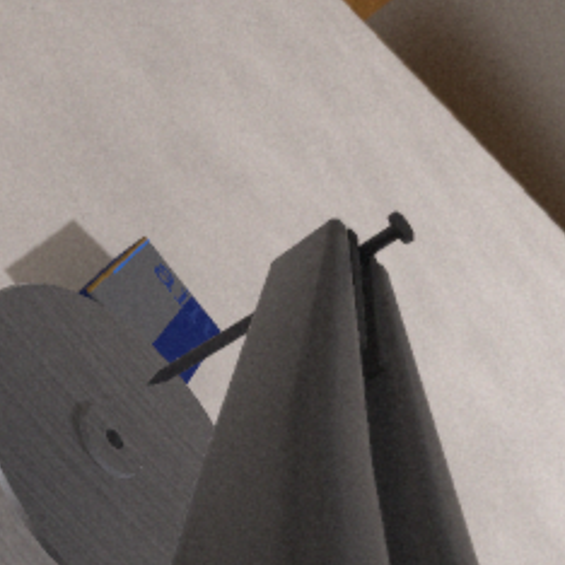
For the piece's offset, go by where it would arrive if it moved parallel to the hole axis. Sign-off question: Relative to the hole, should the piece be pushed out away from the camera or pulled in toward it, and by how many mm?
Out away from the camera, 2 mm
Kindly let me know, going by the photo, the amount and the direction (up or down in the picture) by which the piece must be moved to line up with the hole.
Down, 5 mm
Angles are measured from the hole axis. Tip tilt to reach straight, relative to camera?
5° toward the camera.
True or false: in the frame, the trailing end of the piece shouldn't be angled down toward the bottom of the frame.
True
